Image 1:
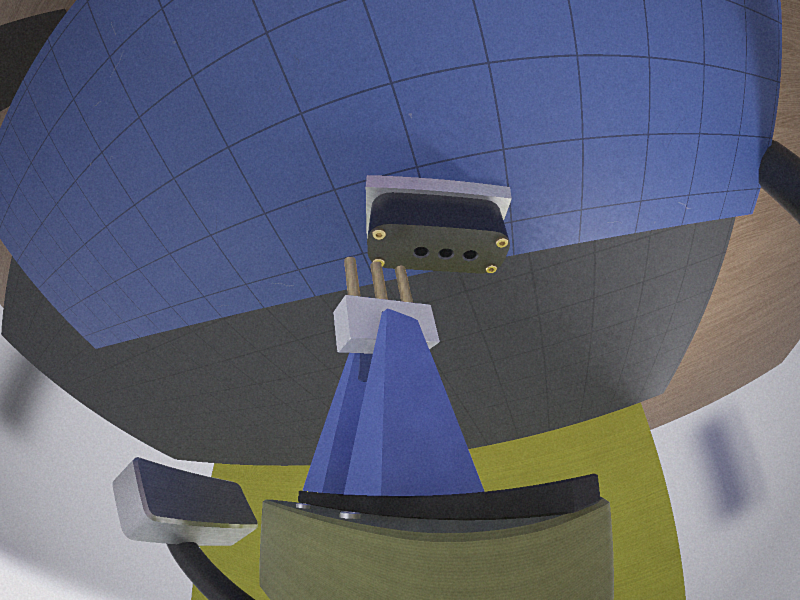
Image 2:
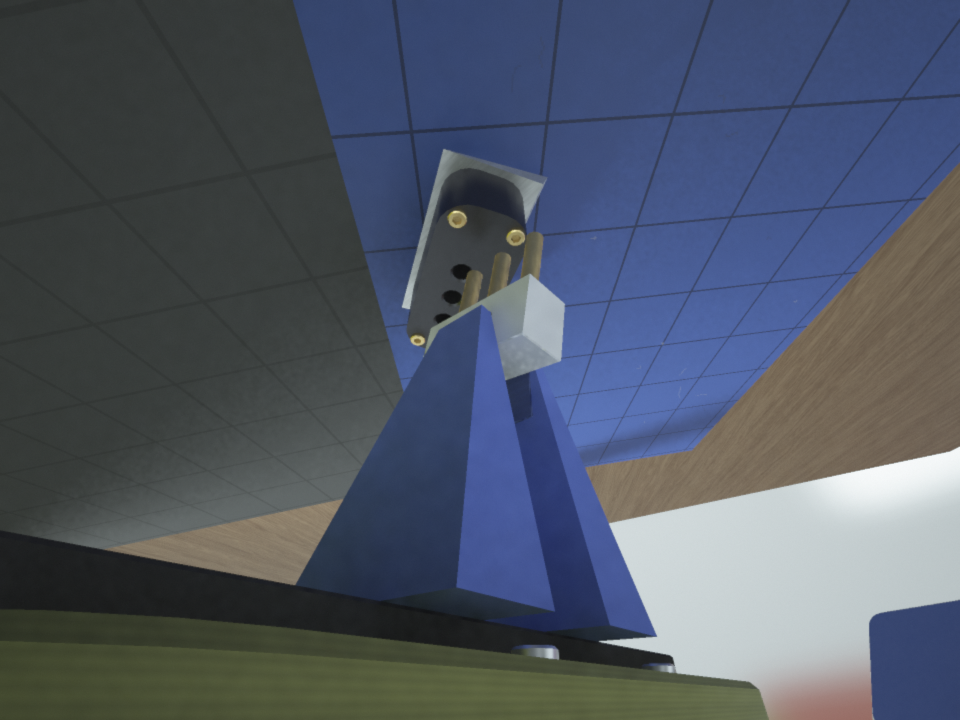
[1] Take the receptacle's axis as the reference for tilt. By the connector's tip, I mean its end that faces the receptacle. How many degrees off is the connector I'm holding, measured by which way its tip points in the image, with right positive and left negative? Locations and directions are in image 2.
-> 8°

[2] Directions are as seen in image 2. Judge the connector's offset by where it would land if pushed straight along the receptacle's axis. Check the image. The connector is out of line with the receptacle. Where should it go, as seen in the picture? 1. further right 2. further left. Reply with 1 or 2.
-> 2

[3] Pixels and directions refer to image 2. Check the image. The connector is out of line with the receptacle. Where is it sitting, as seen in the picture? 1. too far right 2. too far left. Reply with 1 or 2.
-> 1

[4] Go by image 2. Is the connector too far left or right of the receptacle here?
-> right

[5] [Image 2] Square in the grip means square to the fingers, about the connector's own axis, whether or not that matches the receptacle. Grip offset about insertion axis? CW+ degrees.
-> -6°

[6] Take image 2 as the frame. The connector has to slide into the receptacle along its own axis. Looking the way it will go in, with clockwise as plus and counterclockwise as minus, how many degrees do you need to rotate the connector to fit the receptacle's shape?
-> -26°

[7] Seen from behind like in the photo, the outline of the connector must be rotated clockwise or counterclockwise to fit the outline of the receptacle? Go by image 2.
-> counterclockwise

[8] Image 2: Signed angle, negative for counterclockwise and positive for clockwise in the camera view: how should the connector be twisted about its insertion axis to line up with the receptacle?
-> -26°

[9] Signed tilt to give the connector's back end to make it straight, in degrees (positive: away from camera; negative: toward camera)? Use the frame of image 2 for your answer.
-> -9°

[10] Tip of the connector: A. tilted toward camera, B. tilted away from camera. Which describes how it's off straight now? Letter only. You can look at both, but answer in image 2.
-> A

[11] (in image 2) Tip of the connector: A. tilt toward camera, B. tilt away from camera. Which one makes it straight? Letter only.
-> B

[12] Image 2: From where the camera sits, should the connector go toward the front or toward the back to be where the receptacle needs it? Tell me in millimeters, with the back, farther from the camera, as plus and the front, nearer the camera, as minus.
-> +29 mm

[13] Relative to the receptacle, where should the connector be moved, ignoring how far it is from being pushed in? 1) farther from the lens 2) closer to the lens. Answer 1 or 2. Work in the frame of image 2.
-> 1
